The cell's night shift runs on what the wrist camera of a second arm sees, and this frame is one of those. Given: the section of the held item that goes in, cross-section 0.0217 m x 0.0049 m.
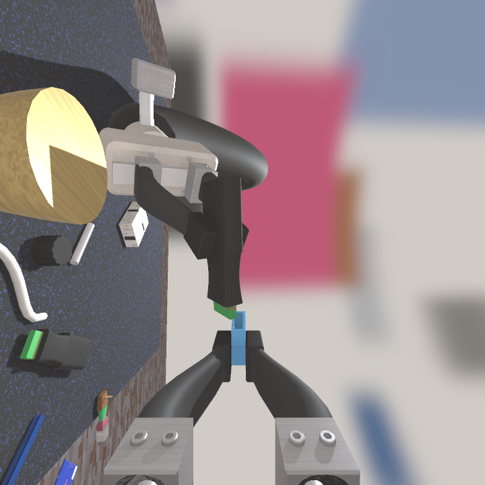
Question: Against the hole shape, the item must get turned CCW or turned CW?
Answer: CW

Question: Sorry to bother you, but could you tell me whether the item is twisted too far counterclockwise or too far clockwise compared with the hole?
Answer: Counterclockwise

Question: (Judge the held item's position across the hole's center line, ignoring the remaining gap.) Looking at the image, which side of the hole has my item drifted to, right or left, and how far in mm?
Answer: Left, 9.2 mm

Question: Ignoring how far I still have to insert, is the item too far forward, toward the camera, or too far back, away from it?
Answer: It's too far back.

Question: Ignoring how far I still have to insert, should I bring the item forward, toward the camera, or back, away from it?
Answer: I should bring it forward.

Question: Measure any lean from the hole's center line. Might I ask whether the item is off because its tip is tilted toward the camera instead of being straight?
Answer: Yes

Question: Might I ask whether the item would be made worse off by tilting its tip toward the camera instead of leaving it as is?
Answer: Yes

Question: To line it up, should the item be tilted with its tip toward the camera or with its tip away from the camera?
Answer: Tilt it 4° with its tip away from the camera.
